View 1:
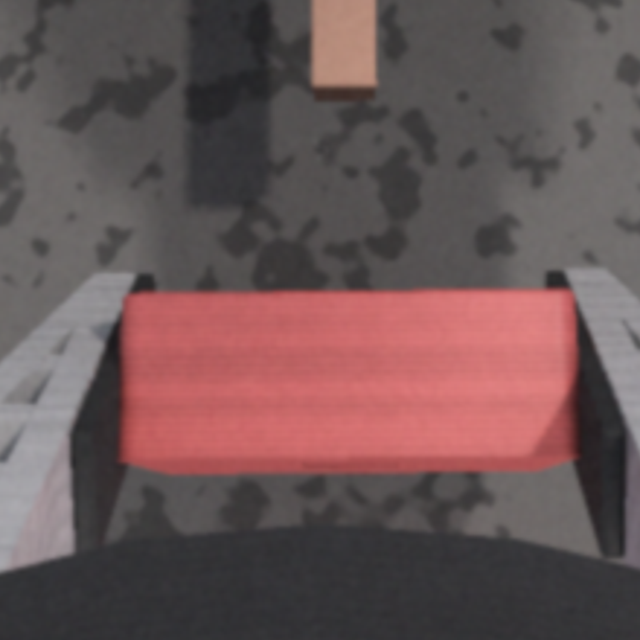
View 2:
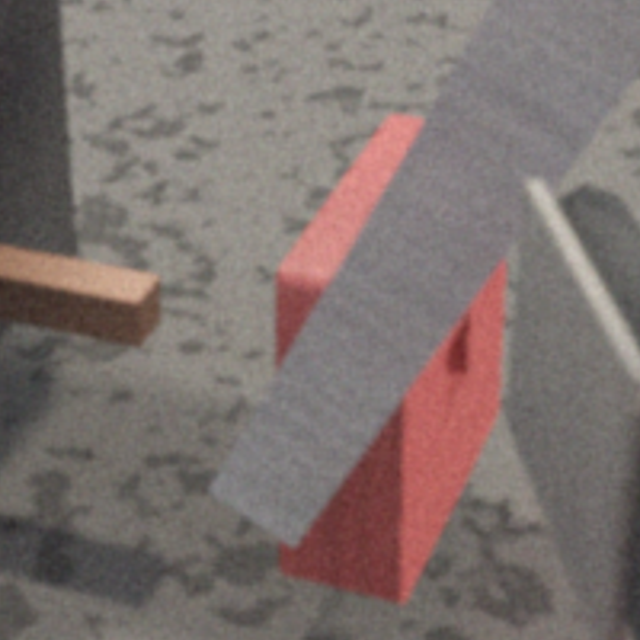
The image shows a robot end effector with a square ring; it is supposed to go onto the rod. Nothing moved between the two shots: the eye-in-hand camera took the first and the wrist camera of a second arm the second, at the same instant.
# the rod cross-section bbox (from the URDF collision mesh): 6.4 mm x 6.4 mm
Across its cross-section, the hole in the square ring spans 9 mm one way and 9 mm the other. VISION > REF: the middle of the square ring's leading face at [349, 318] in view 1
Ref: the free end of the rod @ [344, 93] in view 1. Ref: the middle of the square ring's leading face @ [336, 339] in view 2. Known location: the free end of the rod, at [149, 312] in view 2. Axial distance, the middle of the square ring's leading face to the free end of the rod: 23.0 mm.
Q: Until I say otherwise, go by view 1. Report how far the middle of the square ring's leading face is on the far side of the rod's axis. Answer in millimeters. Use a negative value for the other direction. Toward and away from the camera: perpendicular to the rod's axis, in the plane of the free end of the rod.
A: -1
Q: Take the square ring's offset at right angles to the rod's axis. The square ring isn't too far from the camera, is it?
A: No, it isn't.
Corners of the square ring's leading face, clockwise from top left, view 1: [118, 292], [576, 288], [532, 338], [171, 342]
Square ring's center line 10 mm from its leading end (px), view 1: [350, 423]
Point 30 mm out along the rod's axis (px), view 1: [347, 392]
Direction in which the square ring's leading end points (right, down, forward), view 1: [-0.01, -0.96, 0.27]
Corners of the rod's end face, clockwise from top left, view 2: [159, 275], [161, 321], [139, 348], [137, 302]
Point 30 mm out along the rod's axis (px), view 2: [395, 361]
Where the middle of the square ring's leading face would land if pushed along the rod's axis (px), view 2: [150, 302]
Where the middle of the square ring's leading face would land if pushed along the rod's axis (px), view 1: [347, 90]
